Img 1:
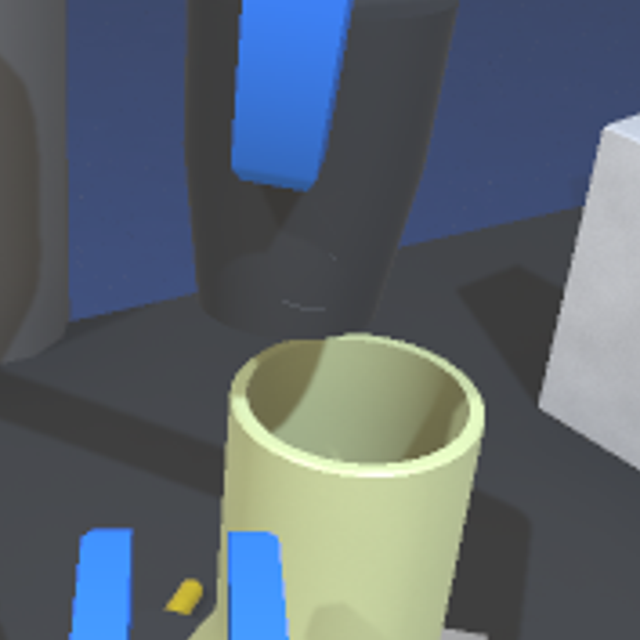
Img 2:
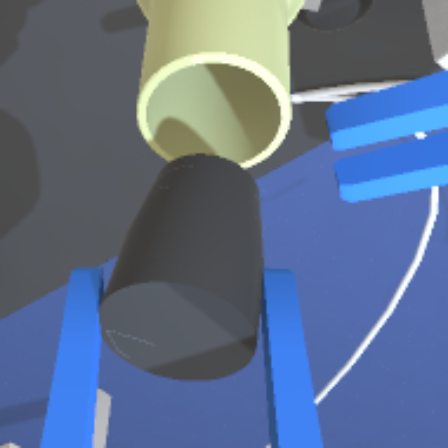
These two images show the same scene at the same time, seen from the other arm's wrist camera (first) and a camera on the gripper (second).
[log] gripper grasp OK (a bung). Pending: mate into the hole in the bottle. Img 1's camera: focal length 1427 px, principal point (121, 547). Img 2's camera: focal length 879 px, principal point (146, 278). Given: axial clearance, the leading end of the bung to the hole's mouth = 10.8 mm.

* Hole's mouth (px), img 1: (357, 398)
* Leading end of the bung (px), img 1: (286, 301)
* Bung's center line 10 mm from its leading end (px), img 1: (296, 215)
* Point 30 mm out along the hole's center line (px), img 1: (390, 151)
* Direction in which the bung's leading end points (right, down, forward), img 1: [-0.04, 0.83, 0.55]
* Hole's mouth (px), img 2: (213, 118)
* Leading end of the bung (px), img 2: (207, 193)
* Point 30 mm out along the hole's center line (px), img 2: (206, 235)
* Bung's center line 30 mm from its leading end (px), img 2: (179, 317)
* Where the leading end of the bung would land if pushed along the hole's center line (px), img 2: (209, 154)
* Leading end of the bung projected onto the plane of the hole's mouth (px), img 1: (278, 383)

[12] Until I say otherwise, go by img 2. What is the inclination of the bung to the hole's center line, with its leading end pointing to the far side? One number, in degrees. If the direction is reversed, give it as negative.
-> 0

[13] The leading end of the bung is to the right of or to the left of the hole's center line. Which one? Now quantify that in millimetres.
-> Left, 0.4 mm

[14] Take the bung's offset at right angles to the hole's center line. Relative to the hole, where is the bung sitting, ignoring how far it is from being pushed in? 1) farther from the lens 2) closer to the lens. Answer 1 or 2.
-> 1

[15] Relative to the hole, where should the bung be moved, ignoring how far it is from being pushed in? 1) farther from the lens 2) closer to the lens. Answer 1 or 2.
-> 2

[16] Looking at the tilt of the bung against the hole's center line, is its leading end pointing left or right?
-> Right

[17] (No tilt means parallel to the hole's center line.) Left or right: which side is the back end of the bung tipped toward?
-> Left

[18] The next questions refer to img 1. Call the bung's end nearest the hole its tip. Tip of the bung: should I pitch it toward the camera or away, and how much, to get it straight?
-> Away, 7°

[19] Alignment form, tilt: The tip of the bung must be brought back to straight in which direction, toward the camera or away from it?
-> The tip must be brought back 7° away from the camera.
